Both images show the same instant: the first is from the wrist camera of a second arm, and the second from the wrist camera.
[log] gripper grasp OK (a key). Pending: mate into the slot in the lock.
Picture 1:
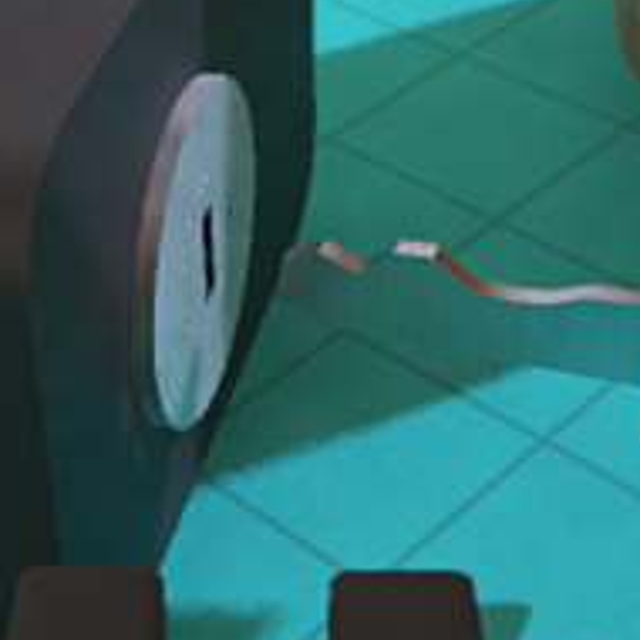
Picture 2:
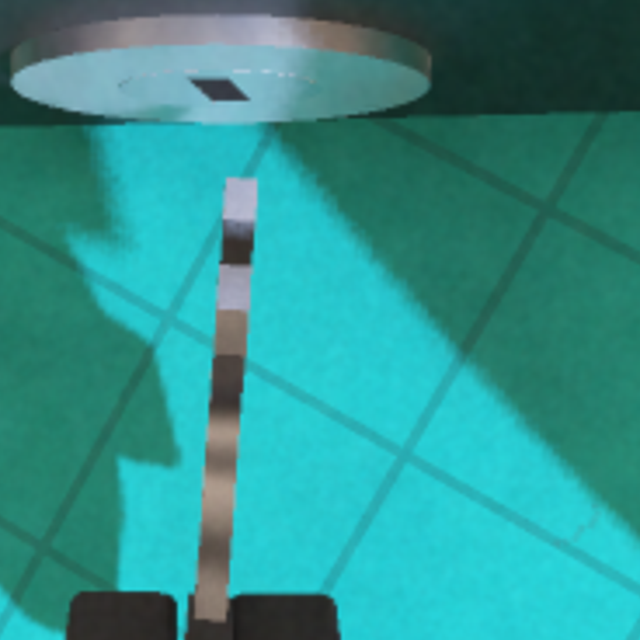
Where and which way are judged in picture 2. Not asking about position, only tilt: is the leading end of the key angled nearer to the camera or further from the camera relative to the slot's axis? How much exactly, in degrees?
nearer, 1°
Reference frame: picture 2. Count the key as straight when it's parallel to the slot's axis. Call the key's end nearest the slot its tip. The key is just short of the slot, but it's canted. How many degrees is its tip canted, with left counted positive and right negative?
-4°
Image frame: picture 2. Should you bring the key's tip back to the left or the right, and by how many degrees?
The left, 4°
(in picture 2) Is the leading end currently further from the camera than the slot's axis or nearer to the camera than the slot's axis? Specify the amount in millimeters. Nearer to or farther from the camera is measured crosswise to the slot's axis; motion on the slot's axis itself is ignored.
further, 1.1 mm
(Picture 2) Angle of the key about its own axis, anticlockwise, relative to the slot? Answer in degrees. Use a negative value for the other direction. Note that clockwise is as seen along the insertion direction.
-11
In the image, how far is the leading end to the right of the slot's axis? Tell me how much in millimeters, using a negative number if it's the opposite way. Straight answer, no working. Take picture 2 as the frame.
1.6
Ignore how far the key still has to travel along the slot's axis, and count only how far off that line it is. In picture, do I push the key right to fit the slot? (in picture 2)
No
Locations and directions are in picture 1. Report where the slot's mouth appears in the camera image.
[208, 254]
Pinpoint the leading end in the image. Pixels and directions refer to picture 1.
[285, 267]
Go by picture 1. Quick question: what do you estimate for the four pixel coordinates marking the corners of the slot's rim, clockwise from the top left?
[210, 200], [215, 286], [205, 306], [200, 220]
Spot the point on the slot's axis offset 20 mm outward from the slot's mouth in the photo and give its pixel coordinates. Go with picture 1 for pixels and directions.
[450, 286]
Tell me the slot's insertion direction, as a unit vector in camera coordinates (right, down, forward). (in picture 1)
[-0.96, -0.13, 0.23]
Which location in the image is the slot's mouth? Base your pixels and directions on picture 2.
[220, 89]
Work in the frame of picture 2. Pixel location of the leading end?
[241, 180]
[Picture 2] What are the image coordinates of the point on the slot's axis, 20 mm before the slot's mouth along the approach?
[217, 374]
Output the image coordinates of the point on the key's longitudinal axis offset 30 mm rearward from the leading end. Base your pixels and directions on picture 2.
[210, 597]
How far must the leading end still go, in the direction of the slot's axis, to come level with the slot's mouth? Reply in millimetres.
6.2 mm
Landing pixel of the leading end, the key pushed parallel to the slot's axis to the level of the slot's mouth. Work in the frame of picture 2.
[242, 92]
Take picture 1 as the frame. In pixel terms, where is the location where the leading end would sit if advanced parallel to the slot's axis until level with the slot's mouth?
[213, 257]
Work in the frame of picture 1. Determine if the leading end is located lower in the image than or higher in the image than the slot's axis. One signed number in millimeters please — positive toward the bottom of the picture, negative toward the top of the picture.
0.2
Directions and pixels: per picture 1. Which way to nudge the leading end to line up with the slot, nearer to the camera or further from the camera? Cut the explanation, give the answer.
nearer
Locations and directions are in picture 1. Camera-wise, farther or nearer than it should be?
Farther
